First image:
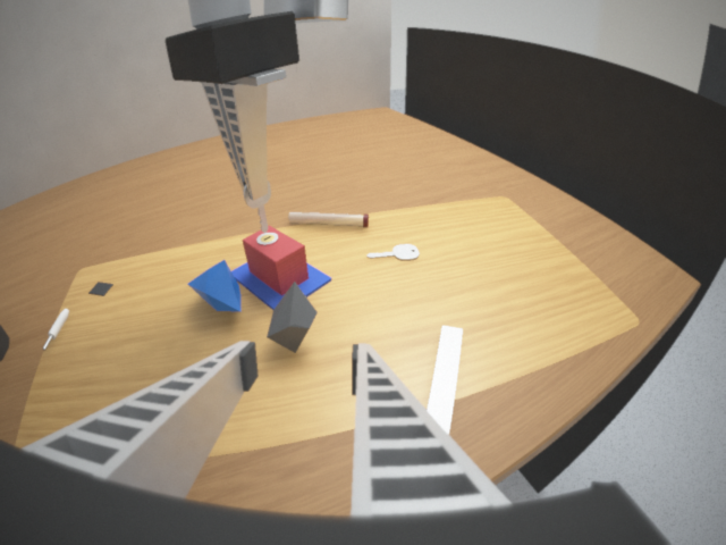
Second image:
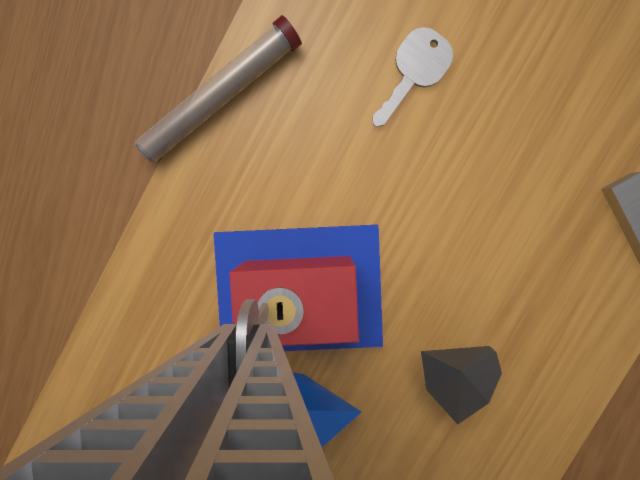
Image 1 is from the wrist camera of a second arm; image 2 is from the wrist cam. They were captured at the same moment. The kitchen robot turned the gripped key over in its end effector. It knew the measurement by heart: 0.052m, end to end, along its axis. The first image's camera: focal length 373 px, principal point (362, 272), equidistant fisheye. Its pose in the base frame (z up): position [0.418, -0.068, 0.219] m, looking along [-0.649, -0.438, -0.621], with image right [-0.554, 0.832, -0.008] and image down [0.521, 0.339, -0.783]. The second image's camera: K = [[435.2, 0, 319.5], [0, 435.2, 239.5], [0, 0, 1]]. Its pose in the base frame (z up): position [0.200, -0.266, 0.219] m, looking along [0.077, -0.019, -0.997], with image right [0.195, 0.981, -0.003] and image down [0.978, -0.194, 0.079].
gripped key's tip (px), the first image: (265, 232)
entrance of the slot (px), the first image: (267, 238)
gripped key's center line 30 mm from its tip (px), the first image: (259, 202)
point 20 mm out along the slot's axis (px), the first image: (264, 218)
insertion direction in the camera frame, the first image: [0.01, 0.78, 0.62]
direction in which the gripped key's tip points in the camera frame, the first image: [0.03, 0.78, 0.62]
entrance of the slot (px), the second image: (279, 311)
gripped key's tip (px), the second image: (266, 309)
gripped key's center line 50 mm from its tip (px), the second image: (242, 353)
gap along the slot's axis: 3.4 mm
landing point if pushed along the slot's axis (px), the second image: (267, 307)
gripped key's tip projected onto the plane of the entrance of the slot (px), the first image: (265, 235)
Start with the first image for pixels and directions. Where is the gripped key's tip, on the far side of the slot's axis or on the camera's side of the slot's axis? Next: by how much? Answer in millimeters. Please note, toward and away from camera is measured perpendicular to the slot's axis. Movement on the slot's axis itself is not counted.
far side, 5.4 mm
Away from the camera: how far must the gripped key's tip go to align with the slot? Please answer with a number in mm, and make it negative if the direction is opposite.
-5.4
